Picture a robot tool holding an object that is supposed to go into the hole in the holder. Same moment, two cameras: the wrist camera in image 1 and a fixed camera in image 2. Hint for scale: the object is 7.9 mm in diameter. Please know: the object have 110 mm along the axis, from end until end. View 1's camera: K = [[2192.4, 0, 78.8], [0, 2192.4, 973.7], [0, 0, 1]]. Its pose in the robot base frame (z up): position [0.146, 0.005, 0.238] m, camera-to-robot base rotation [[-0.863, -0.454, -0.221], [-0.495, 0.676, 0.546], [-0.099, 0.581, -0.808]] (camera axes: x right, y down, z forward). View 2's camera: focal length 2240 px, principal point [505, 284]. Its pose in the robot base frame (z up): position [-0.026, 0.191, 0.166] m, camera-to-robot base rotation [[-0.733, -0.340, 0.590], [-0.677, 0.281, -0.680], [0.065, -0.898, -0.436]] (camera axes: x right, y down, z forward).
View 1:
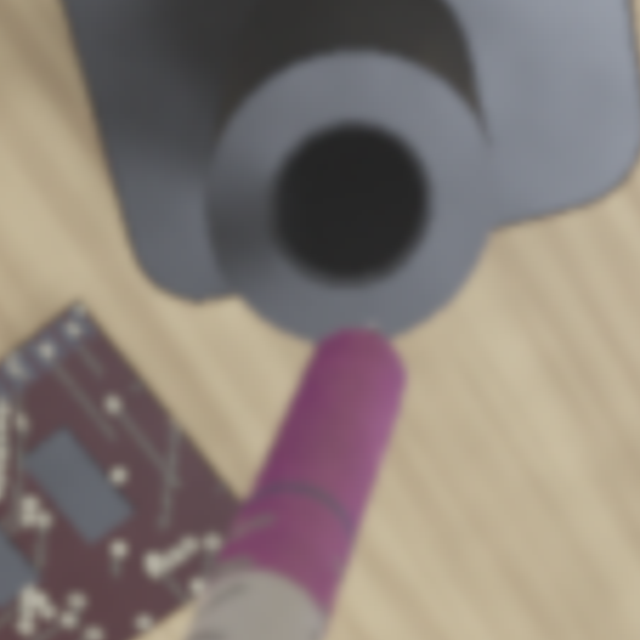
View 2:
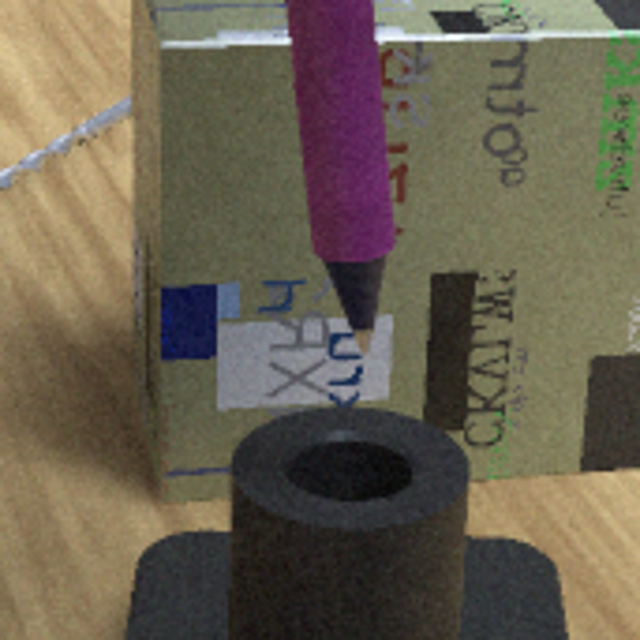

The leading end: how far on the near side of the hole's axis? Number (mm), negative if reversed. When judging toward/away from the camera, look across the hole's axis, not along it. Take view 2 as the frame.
5
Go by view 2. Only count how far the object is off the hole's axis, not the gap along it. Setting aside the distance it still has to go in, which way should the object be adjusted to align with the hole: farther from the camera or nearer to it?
Farther
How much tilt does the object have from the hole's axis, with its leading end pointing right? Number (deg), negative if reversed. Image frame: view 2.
8
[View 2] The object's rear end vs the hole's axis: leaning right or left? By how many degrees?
8 degrees left
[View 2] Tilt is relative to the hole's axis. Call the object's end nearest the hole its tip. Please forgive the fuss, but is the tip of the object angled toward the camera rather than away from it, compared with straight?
Yes
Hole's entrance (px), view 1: [349, 206]
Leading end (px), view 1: [373, 330]
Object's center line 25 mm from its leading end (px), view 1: [328, 447]
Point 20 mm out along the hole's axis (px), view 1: [349, 283]
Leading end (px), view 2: [365, 352]
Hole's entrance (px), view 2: [351, 465]
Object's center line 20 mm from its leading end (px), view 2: [345, 159]
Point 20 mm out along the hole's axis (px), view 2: [358, 289]
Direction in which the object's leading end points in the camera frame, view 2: [0.07, 0.91, 0.40]
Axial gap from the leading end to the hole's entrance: 16 mm
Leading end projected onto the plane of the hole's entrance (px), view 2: [359, 493]
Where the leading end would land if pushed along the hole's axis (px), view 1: [372, 266]
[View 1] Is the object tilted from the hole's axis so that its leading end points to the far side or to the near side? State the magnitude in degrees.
1 degree to the far side
